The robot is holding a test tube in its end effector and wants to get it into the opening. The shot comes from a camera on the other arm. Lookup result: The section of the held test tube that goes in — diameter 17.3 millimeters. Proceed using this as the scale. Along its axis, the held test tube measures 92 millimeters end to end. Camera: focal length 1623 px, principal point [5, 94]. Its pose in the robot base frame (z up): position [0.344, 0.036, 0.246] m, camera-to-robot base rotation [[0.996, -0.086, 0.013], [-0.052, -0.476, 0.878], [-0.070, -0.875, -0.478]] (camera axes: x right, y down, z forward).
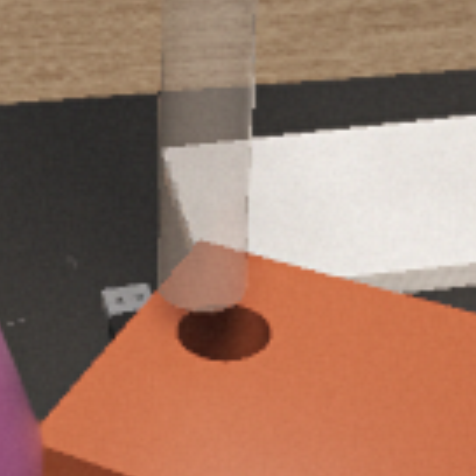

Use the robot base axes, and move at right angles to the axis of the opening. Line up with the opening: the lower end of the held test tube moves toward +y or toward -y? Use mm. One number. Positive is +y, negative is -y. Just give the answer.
-3
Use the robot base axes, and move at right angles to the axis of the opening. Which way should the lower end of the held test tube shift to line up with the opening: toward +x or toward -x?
+x
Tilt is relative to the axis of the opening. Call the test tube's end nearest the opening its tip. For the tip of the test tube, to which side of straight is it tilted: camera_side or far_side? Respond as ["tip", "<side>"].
["tip", "camera_side"]
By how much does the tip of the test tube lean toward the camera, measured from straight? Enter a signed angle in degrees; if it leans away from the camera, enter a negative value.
4°
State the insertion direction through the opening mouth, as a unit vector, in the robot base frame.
[0.00, 0.00, -1.00]
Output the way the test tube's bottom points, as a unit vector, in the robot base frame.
[-0.04, -0.06, -1.00]
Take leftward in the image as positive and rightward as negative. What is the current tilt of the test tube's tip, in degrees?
2°
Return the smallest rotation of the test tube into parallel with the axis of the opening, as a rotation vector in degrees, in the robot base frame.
[4, -3, 0]
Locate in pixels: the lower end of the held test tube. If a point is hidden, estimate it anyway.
[201, 291]
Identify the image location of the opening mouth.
[223, 331]
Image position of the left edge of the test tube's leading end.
[162, 290]
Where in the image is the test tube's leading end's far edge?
[201, 271]
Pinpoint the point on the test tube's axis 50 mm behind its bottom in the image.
[207, 60]
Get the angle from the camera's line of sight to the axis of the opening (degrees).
53 degrees
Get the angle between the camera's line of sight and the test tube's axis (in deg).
58 degrees
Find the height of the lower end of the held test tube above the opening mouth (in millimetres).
8 mm
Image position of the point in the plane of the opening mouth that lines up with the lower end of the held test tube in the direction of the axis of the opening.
[202, 325]
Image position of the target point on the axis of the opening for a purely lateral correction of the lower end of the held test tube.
[223, 297]
